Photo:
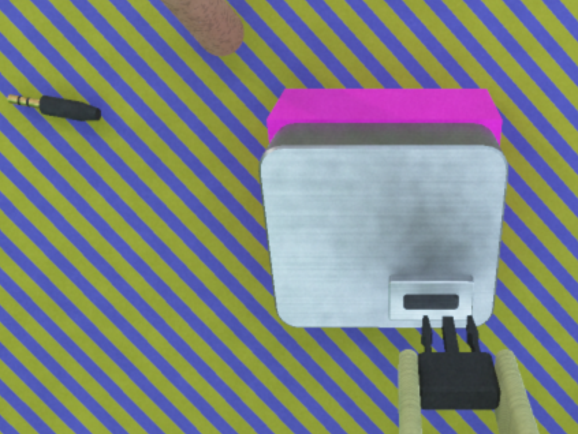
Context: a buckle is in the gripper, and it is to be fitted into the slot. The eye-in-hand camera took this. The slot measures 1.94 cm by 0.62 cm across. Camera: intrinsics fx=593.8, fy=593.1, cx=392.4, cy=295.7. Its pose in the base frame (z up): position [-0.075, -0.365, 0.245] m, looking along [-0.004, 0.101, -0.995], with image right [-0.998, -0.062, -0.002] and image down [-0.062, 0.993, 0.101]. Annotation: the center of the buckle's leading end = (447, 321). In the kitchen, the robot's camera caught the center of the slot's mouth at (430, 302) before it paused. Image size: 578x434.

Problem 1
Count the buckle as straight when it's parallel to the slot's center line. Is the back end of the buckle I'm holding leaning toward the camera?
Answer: Yes.
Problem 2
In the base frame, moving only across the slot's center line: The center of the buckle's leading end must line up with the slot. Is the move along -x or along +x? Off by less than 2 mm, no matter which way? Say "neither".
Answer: +x
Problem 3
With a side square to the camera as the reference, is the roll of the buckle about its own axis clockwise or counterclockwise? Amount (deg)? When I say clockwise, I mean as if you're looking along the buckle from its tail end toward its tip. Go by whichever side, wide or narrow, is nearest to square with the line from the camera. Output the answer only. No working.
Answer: Clockwise, 10°
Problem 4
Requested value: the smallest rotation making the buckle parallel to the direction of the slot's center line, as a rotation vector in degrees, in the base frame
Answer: [-3, 0, 0]
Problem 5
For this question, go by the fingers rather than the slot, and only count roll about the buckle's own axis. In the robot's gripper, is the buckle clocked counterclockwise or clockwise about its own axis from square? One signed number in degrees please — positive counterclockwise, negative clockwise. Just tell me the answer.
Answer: 0
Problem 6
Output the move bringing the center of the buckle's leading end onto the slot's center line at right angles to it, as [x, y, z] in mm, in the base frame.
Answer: [5.0, -0.8, 0.5]
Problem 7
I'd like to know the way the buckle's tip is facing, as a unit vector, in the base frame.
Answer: [0.03, -0.38, -0.92]
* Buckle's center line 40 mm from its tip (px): (459, 397)
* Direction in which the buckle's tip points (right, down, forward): [0.00, -0.48, 0.88]
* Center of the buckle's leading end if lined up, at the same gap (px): (432, 318)
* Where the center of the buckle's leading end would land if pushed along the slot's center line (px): (444, 304)
